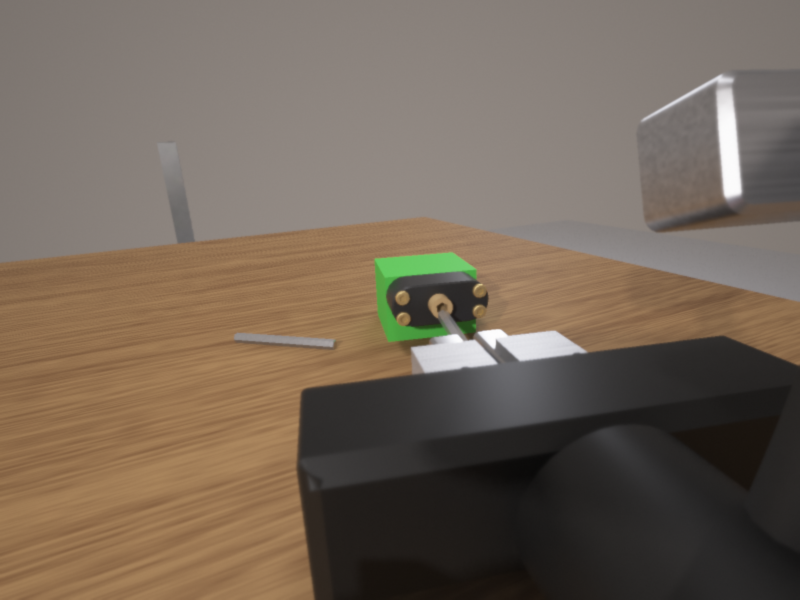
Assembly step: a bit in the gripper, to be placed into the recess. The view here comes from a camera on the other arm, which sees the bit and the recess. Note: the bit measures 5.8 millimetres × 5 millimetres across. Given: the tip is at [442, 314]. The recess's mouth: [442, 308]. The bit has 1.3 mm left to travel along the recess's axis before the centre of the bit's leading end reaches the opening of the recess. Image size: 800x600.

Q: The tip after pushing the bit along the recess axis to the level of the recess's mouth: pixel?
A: [442, 314]
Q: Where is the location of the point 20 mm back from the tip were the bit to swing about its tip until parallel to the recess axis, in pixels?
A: [454, 329]
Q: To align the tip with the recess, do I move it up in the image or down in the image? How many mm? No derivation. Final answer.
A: up, 3.0 mm
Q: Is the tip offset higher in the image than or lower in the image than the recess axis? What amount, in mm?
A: lower, 3.0 mm
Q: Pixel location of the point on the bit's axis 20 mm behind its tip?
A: [453, 331]
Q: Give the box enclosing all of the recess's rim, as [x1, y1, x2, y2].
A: [436, 302, 447, 314]
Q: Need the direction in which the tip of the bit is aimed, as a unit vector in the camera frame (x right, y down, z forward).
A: [-0.15, -0.35, 0.92]
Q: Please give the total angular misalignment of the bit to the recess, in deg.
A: 3°
